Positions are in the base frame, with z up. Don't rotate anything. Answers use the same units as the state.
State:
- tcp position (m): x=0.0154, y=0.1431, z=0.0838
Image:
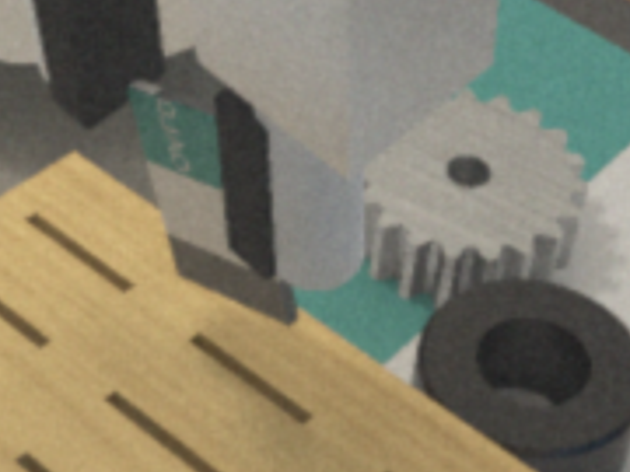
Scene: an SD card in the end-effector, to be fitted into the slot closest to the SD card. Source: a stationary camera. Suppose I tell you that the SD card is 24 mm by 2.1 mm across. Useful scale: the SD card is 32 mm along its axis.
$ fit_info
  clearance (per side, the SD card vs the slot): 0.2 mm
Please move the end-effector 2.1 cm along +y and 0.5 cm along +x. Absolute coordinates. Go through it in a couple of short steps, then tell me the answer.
Now at x=0.0154, y=0.1431, z=0.0838
Move by x=0.0050, y=0.0210, z=0.0000
x: 0.0154 + 0.0050 = 0.0204
y: 0.1431 + 0.0210 = 0.1641
z: 0.0838 + 0.0000 = 0.0838
Final answer: x=0.0204, y=0.1641, z=0.0838
